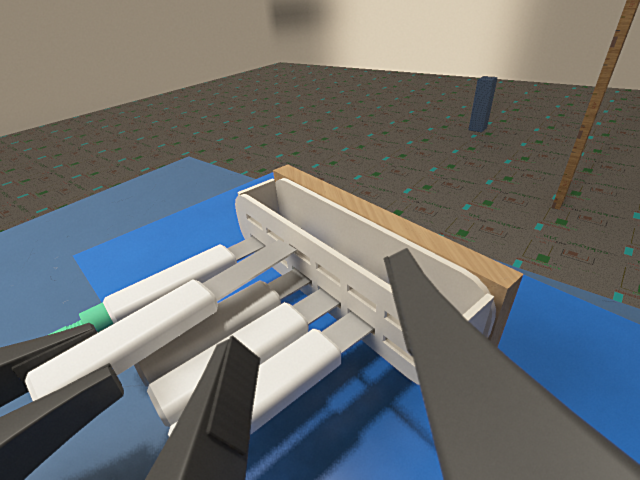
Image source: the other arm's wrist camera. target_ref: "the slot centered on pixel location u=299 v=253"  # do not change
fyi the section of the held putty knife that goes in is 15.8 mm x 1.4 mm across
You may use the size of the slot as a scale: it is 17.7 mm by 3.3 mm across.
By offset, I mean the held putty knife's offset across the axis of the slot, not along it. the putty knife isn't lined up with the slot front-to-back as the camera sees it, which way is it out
back, away from the camera
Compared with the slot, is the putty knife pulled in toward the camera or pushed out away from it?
Pushed out
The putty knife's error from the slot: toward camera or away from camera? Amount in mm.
Away from camera, 4 mm.
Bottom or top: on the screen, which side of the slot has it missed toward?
top
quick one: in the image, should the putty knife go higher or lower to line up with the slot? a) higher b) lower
b
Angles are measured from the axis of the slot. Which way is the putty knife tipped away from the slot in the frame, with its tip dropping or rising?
rising
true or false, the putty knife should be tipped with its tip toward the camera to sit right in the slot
true
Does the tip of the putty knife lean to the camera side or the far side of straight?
It leans to the far side, by 4.5°.
